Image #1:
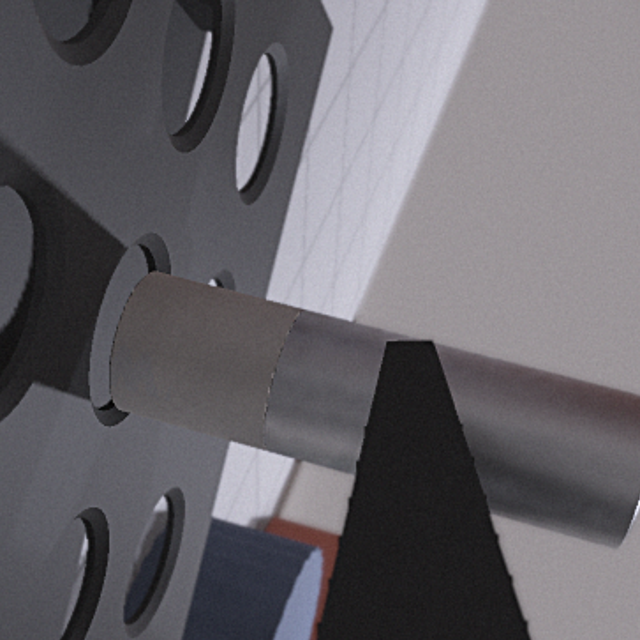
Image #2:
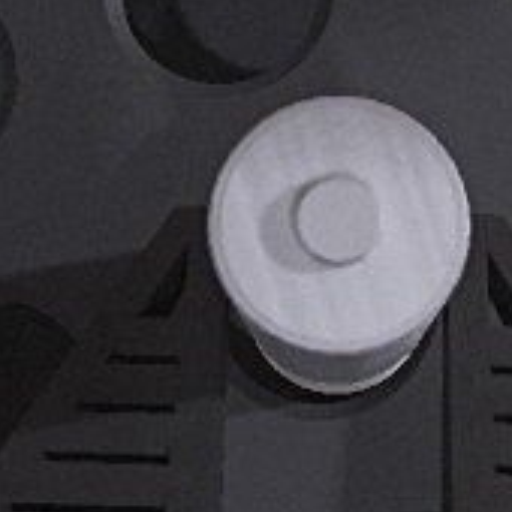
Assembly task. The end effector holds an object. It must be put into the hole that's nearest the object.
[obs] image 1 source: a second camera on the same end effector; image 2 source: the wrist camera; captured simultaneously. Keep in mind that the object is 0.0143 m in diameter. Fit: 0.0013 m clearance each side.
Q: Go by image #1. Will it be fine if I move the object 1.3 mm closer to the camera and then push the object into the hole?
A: Yes. It's already straight, so go ahead.
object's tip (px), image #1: (137, 340)
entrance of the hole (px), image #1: (133, 330)
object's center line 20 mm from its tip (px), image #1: (328, 391)
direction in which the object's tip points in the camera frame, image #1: [-0.95, -0.26, 0.18]
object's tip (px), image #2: (336, 304)
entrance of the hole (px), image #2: (318, 299)
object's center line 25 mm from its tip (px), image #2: (337, 271)
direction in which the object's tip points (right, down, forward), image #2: [0.02, 0.19, 0.98]
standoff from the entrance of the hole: 0.2 mm
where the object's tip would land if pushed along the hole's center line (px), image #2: (336, 305)
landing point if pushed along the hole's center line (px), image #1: (135, 340)

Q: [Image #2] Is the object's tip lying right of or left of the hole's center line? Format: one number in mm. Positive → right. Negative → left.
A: +1.5

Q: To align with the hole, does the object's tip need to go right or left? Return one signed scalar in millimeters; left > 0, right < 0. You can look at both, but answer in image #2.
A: +1.5
